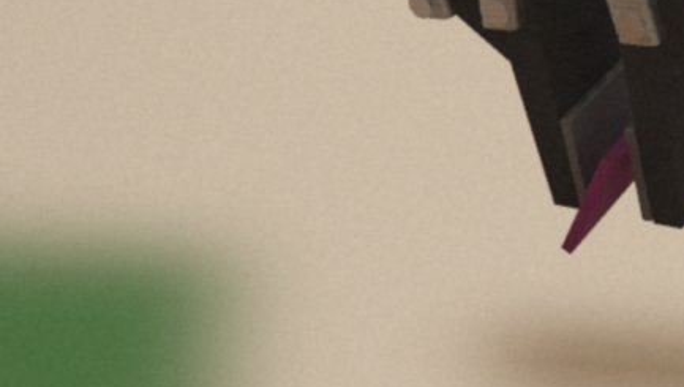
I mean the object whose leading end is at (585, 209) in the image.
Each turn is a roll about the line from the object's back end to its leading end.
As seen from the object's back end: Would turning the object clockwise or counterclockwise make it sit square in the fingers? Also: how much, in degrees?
clockwise, 32°
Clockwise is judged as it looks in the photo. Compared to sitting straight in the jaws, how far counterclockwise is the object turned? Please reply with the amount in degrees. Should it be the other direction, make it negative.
-32
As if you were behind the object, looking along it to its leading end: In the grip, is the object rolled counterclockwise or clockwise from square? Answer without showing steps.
counterclockwise
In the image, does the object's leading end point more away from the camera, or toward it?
toward
